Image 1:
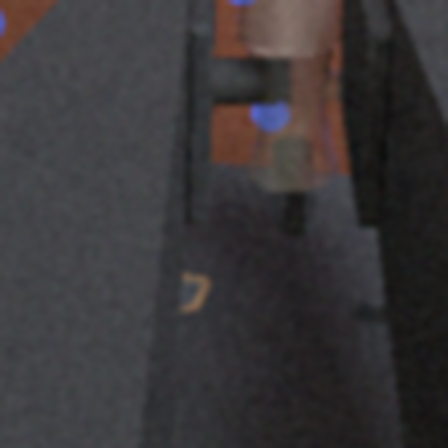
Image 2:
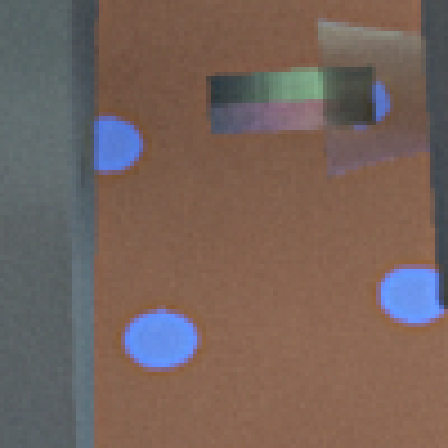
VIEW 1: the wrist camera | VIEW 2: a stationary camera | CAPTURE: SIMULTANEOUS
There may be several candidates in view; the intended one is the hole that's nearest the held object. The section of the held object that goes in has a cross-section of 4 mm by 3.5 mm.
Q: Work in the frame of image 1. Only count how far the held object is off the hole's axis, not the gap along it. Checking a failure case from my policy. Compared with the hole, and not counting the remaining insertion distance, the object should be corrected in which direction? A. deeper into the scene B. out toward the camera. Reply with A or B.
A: B
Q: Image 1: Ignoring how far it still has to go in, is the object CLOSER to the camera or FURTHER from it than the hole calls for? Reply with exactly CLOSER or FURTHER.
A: FURTHER
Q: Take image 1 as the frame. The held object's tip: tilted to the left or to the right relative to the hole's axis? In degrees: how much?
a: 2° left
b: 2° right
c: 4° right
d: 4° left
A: b
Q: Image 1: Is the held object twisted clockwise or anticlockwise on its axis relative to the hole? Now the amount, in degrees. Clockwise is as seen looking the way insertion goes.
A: Hard to tell from this view: somewhere between 3° clockwise and 26° anticlockwise. A closer look or another angle would help.
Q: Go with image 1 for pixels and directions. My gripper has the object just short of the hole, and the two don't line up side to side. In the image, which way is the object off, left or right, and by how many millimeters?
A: Left, 8.1 mm
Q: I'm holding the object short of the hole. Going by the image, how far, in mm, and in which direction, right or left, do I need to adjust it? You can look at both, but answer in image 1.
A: 8.1 mm, right
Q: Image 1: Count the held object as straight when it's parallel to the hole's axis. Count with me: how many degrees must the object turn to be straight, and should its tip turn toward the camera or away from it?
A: 3 degrees, toward the camera.
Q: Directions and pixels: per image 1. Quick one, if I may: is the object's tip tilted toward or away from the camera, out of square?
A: Away
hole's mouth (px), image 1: (373, 312)
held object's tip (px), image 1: (295, 227)
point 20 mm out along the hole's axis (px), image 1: (379, 133)
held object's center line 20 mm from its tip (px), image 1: (290, 48)
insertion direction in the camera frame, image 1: [0.00, 0.94, 0.35]
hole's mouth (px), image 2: (84, 183)
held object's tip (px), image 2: (209, 105)
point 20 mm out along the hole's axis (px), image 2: (437, 181)
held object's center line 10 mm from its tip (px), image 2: (381, 95)
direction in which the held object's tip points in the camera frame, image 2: [-1.00, 0.06, -0.04]
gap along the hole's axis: 7.1 mm
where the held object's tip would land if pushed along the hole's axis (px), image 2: (86, 105)
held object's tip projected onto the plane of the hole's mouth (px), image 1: (294, 287)
